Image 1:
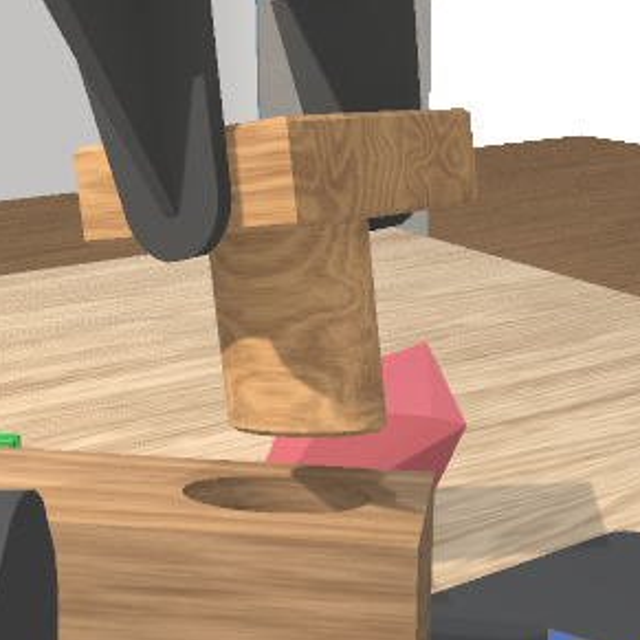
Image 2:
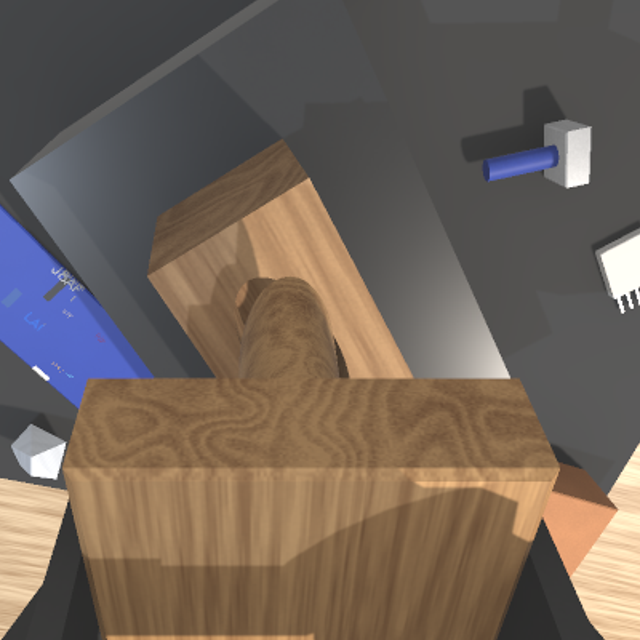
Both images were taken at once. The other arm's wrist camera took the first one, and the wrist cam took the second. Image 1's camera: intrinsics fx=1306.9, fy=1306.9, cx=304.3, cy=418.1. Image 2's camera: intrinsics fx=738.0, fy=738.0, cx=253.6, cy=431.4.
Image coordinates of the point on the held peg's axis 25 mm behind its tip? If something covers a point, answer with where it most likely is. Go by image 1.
x=291, y=299

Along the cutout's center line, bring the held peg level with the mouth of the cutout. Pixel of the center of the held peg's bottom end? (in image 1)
x=306, y=495

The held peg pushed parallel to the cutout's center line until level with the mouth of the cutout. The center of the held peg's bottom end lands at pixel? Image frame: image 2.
x=278, y=334

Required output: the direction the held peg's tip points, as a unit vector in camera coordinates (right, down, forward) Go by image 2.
[0.00, -0.65, 0.76]

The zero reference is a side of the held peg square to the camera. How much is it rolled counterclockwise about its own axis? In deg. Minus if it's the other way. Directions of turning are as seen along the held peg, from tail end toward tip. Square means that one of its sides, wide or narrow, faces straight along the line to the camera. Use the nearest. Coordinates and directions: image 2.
-4

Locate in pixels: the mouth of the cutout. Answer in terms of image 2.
x=294, y=356

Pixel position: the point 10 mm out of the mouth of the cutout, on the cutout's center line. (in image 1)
x=275, y=447

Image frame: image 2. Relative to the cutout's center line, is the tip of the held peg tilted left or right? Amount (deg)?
7° right

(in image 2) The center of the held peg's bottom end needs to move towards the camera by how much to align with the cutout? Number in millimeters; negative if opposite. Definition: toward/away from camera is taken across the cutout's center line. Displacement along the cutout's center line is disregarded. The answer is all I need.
-5.7

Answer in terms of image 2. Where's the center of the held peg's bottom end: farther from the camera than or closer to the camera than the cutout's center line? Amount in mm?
5.7 mm closer

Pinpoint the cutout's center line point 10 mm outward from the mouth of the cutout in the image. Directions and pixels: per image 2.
x=300, y=377

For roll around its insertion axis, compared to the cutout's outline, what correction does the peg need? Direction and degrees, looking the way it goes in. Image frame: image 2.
Counterclockwise 30°

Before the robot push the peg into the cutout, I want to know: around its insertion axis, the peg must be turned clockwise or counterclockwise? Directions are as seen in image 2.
Counterclockwise

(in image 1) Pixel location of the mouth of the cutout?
x=275, y=494

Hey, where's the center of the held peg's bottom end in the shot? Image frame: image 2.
x=286, y=363

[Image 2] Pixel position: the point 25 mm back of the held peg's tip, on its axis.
x=291, y=453

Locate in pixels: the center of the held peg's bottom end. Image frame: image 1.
x=305, y=428

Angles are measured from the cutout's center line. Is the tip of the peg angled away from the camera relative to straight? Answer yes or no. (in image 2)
no

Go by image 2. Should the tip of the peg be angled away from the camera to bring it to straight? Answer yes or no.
yes

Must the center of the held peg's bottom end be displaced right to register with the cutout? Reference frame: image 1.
no

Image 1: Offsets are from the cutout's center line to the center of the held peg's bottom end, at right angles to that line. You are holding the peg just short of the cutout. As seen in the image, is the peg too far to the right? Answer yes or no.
Yes

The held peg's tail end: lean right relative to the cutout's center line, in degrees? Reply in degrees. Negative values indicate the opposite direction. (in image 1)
-5

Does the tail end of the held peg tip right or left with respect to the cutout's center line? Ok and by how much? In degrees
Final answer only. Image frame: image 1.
5° left
